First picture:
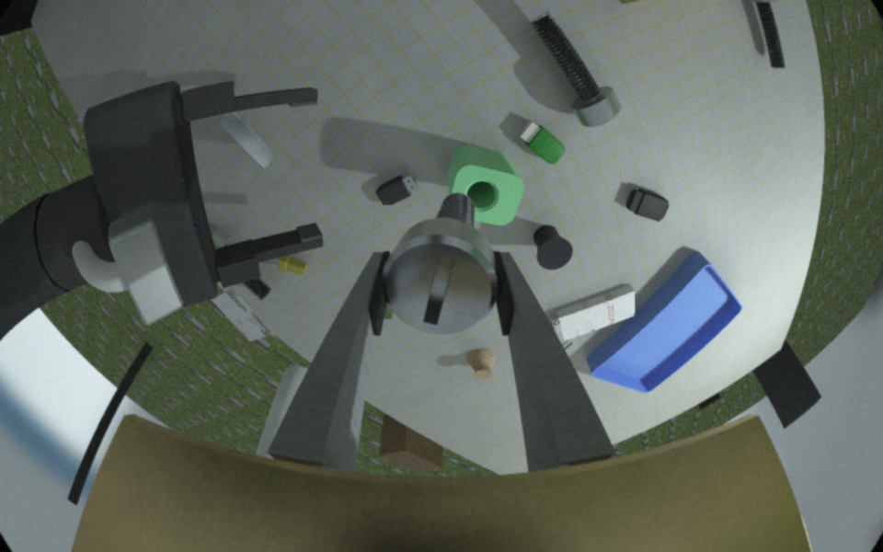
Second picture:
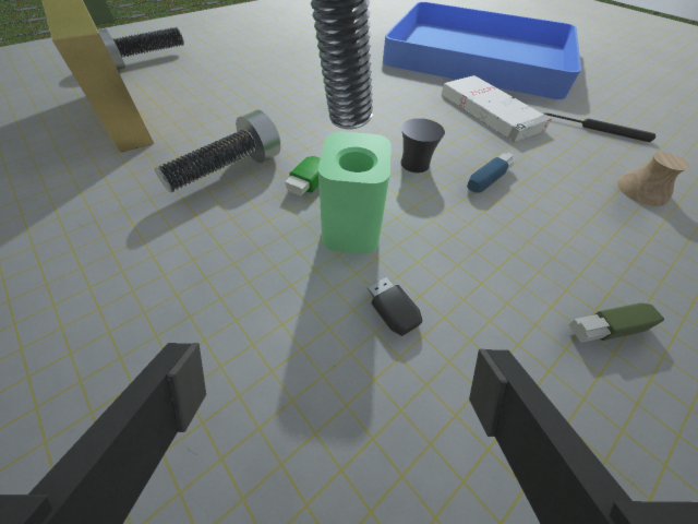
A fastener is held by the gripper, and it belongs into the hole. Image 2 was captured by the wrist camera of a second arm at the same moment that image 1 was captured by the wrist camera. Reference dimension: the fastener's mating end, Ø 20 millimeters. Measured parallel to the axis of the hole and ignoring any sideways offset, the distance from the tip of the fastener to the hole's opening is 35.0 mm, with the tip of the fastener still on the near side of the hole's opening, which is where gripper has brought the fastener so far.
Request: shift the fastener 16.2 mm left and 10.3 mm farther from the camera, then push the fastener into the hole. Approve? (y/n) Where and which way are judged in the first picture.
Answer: No. That move goes the wrong way. Tilt the fastener's rear end 5° right and 9° farther from the camera, pivoting on its leading end. Move the fastener 16.2 mm right and 10.3 mm farther from the camera. Then slide it straight in.

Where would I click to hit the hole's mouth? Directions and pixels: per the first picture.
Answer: (481, 196)

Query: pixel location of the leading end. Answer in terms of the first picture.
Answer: (458, 208)

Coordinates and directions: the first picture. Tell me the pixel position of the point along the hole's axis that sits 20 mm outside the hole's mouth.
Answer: (485, 208)

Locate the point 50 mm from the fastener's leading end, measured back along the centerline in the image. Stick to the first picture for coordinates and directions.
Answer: (450, 241)

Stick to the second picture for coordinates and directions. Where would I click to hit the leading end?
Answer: (351, 116)

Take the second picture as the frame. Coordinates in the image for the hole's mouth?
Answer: (356, 159)

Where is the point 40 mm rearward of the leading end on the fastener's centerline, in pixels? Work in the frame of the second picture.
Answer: (341, 11)

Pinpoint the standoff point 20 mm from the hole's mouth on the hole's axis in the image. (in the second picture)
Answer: (358, 126)

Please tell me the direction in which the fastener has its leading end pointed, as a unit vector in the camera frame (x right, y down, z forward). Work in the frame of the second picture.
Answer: [0.09, 0.50, 0.86]

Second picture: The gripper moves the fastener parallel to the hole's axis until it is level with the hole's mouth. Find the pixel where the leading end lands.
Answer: (348, 179)

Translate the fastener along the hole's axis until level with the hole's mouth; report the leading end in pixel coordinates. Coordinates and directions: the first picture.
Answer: (455, 187)

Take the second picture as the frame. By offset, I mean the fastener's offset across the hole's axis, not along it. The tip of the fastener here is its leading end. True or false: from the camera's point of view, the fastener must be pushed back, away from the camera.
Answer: True

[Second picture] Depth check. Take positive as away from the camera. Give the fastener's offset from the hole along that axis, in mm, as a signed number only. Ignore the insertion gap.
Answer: -18.9
